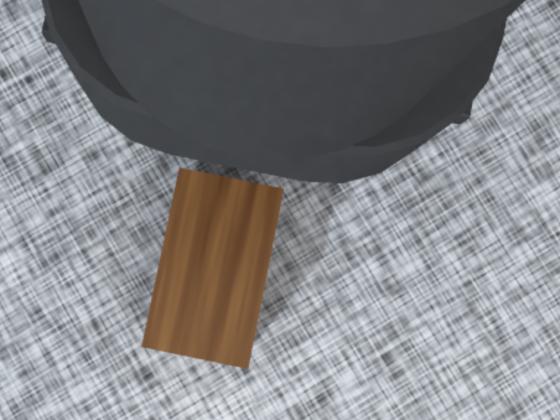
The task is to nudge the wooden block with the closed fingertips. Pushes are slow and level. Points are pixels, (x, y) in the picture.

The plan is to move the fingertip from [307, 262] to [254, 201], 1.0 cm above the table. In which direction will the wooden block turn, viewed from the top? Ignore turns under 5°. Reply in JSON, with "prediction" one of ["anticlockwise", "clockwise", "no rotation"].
{"prediction": "anticlockwise"}
